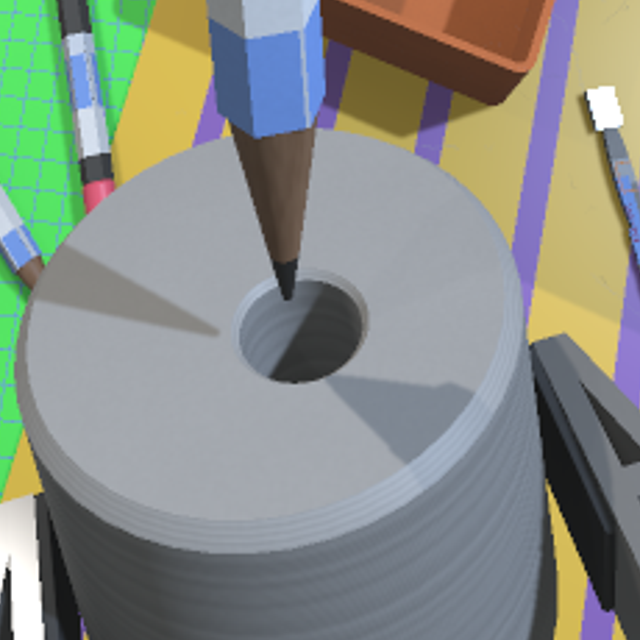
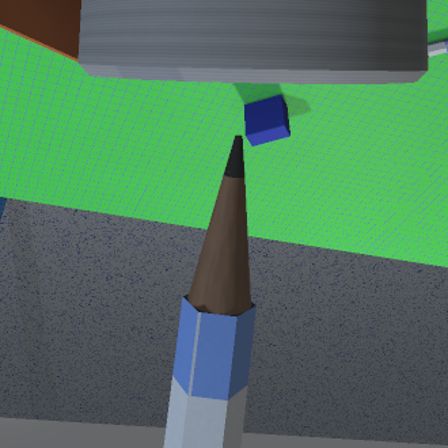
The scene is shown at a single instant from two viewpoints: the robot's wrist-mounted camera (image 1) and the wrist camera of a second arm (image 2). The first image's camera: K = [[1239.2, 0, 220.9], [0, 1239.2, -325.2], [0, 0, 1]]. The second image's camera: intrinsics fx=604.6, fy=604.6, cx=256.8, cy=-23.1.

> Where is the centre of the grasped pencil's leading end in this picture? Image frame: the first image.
(287, 296)

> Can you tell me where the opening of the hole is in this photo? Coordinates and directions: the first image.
(299, 323)

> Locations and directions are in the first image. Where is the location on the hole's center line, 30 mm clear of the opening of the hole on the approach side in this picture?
(251, 86)

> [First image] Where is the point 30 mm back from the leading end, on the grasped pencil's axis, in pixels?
(266, 37)

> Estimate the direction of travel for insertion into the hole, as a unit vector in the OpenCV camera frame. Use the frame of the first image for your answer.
[0.18, 0.93, 0.31]

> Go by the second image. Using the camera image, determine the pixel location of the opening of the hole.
(234, 77)

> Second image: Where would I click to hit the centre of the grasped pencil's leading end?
(238, 135)

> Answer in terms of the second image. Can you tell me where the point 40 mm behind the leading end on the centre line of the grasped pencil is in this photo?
(204, 433)

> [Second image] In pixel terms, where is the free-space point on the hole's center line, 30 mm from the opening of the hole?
(229, 282)

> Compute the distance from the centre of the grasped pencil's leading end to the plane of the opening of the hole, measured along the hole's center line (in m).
0.008 m

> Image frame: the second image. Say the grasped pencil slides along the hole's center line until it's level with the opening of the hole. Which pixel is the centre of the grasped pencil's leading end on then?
(240, 78)

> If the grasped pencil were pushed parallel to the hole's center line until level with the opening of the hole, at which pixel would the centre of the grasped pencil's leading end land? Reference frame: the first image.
(300, 359)

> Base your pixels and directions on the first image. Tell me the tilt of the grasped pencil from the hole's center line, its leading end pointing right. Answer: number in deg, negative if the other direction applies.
-5

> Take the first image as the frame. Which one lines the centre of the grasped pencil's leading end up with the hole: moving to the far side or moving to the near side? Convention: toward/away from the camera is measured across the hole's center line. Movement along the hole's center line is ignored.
Far side

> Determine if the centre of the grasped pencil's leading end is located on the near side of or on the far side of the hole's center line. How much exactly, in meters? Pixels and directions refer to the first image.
Near side, 0.004 m

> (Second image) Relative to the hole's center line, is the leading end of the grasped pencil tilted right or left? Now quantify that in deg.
Right, 5°

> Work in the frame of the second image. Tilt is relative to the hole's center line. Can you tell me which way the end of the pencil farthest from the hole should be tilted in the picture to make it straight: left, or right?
Right
